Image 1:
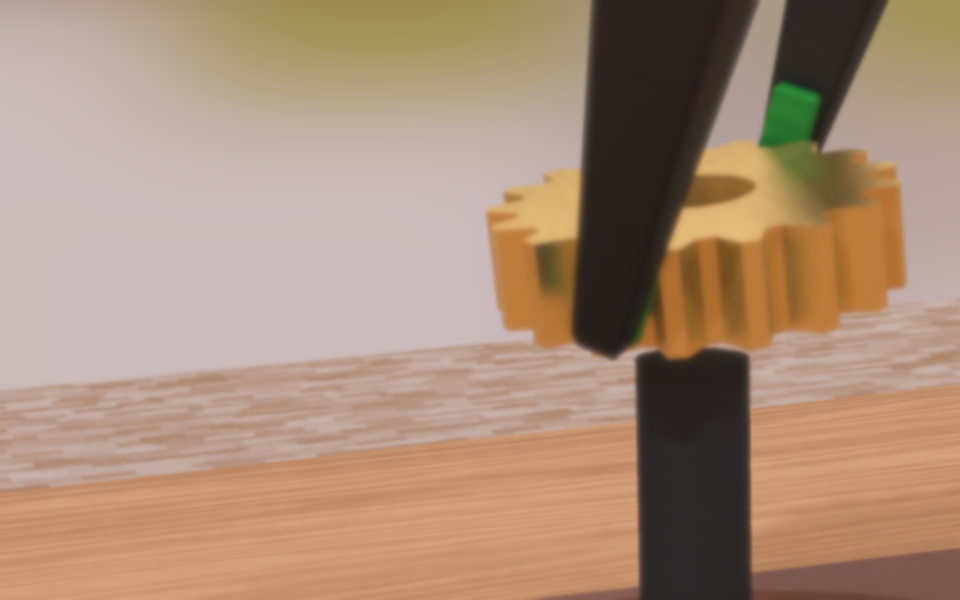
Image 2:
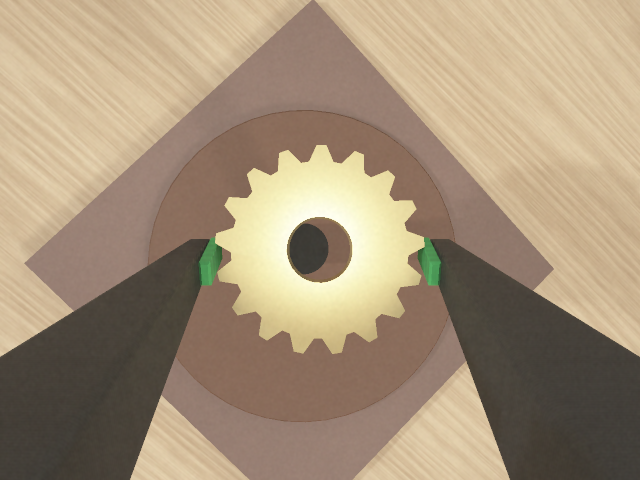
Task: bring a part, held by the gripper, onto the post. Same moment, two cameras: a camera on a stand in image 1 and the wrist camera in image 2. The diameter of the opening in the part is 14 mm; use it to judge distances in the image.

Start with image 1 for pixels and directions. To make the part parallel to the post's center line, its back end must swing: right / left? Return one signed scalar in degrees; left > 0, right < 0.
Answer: -4
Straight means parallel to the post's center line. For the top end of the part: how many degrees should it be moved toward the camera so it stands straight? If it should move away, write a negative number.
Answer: -8°
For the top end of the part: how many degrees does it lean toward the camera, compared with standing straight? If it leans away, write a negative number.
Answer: +8°
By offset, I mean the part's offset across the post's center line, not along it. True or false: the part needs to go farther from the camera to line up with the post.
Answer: False
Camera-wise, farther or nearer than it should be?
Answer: Farther
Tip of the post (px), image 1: (692, 357)
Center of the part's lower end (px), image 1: (700, 290)
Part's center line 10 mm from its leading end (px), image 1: (691, 202)
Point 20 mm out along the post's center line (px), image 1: (689, 174)
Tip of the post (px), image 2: (303, 248)
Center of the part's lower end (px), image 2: (319, 249)
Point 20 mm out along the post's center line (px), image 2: (316, 251)
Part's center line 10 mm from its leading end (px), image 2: (319, 249)
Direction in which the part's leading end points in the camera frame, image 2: [0.00, 0.01, 1.00]
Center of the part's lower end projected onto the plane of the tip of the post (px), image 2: (315, 248)
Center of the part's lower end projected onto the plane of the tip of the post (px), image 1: (700, 353)
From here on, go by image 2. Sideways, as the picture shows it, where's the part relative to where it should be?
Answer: Too far right
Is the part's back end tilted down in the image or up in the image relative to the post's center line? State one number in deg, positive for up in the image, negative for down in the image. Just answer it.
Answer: 1
